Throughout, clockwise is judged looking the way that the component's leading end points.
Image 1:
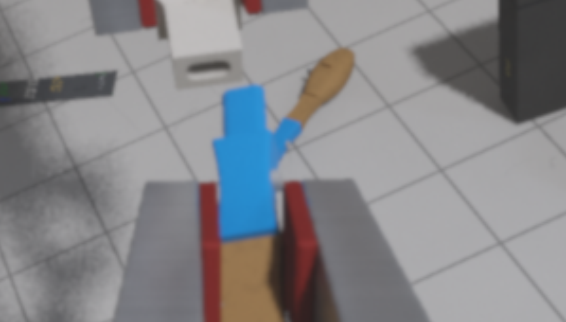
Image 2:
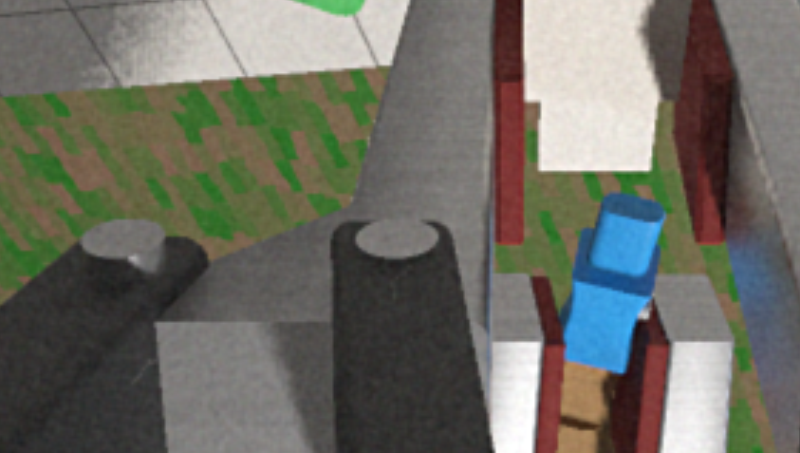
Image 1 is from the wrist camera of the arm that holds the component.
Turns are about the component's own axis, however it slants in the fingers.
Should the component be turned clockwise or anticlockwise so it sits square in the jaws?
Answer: clockwise
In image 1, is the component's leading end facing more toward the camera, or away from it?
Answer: away
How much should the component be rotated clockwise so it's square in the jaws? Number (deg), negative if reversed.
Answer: 15.1
